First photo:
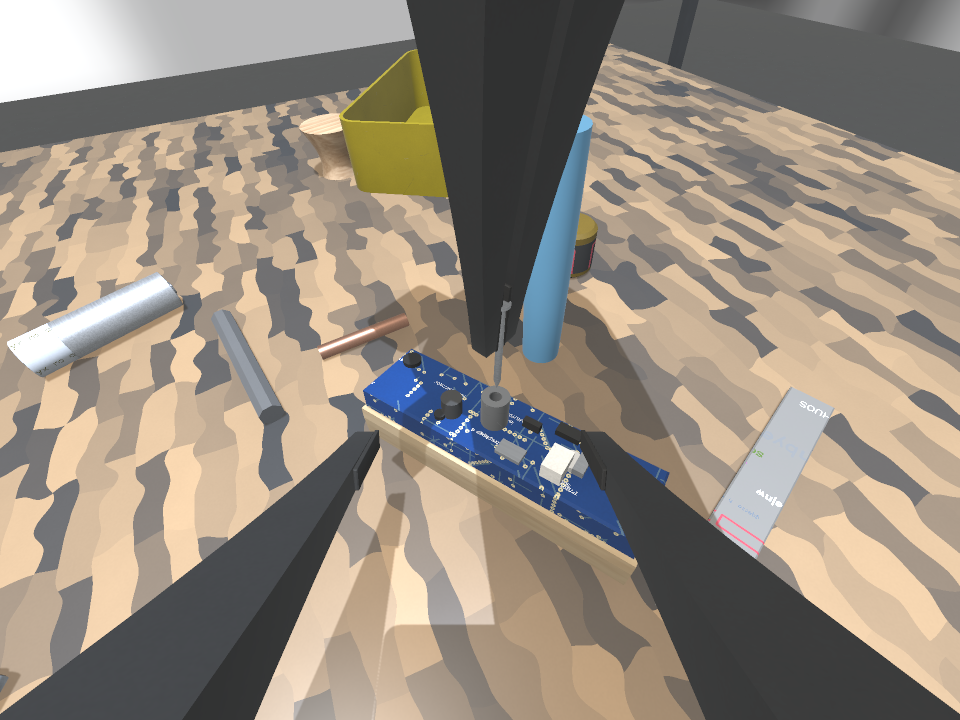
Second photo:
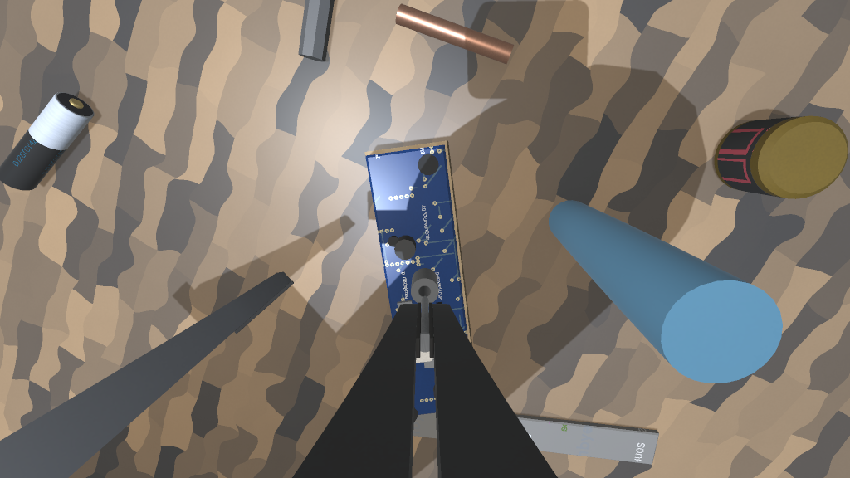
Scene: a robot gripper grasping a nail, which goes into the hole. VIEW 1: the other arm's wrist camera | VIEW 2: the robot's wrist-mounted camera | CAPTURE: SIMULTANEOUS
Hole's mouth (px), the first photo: x=495, y=396
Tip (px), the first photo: x=496, y=387
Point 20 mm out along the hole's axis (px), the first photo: x=498, y=353
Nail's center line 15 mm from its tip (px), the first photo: x=498, y=354
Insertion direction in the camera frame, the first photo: [-0.02, 0.73, 0.68]
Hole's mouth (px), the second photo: x=424, y=291
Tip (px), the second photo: x=424, y=296
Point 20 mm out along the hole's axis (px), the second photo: x=424, y=313
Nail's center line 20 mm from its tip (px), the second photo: x=425, y=320
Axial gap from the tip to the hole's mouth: 5 mm
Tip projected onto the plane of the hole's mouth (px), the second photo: x=424, y=291
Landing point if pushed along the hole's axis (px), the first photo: x=496, y=396
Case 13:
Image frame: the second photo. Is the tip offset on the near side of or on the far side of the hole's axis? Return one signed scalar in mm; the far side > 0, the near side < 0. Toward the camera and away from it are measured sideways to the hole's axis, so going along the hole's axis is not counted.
0
